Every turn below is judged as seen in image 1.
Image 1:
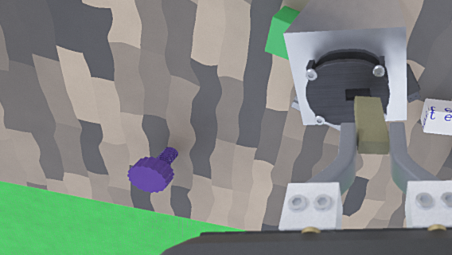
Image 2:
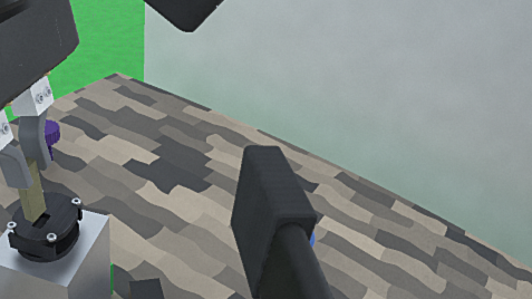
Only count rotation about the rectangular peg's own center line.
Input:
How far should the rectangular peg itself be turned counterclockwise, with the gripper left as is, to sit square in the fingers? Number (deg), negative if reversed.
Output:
7
